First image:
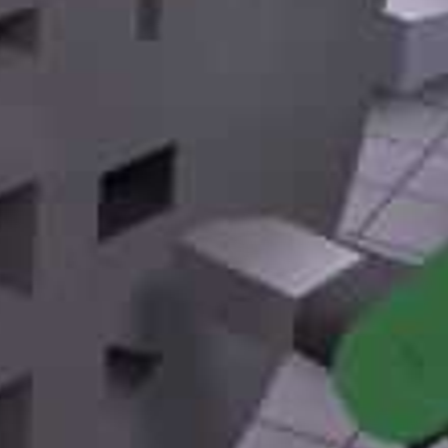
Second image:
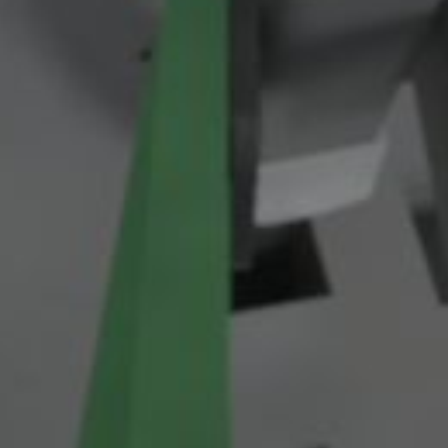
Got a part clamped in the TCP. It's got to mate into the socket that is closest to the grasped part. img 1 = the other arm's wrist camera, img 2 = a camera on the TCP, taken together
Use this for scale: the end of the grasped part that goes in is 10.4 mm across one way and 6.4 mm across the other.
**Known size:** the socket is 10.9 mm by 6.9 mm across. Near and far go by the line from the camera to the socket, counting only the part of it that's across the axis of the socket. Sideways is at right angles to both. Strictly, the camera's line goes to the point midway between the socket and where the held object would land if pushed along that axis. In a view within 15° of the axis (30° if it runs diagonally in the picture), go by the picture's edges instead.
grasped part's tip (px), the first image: (191, 243)
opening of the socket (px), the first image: (137, 192)
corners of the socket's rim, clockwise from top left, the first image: (102, 177), (175, 144), (170, 207), (98, 242)
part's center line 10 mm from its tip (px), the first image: (278, 284)
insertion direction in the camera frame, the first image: [-0.73, -0.30, 0.62]
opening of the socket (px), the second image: (257, 265)
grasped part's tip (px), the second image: (288, 203)
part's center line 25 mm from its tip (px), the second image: (328, 51)
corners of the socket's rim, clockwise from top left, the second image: (186, 237), (307, 215), (329, 293), (206, 316)
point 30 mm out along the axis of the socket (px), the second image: (309, 107)
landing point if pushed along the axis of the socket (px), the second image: (274, 242)
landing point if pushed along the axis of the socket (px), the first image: (122, 214)

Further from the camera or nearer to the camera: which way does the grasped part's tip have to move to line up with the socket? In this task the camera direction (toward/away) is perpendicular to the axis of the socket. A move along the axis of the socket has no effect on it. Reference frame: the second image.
nearer

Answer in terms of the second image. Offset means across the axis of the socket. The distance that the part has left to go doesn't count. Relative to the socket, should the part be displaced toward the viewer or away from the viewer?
Toward the viewer

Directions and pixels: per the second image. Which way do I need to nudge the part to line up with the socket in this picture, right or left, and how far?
Left, 1 mm

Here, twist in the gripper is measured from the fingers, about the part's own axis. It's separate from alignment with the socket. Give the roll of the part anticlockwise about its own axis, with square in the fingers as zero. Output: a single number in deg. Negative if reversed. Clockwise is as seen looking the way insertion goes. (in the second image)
18

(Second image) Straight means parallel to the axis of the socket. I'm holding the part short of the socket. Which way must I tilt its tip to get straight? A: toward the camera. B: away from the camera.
B
